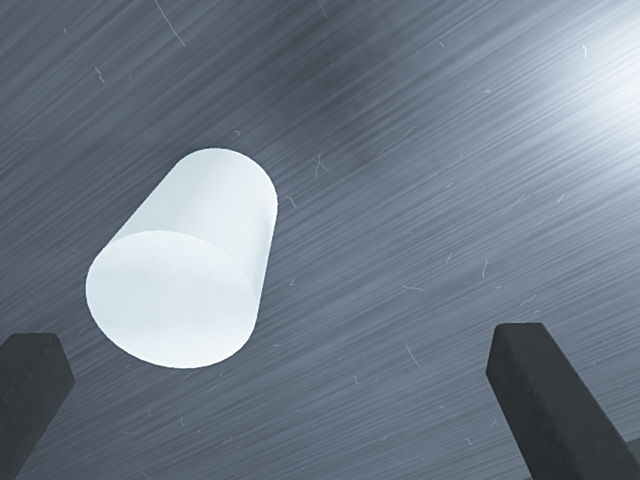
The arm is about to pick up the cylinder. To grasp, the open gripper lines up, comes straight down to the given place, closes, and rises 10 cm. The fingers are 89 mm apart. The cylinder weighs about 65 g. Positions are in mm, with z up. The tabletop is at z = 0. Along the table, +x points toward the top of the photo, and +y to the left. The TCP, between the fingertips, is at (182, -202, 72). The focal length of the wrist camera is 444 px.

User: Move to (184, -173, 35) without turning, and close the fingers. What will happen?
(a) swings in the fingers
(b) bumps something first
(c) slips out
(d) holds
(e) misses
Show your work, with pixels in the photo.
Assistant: Open fingertips: (29, 260) and (343, 253)
Their height above the table: 35 mm
Way in: clear.
The fingers overlap it by 24 mm from their tips.
Width at the pads: 39 mm
Once gripped, the pads press on it head-on.
Weight: about 65 g
Center of mass: (201, 243), 1 mm horizontally from the middle of where it's gripped
The pads can hold that.
Answer: d

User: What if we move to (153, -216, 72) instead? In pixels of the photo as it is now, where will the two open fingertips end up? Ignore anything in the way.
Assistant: (159, 447) and (523, 440)

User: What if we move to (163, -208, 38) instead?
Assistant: (162, 327) and (459, 320)

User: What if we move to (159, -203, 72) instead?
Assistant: (101, 432) and (474, 424)

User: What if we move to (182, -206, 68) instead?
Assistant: (96, 343) and (499, 334)

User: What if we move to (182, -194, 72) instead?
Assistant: (29, 356) and (447, 348)

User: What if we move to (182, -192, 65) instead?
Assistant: (40, 336) and (434, 327)
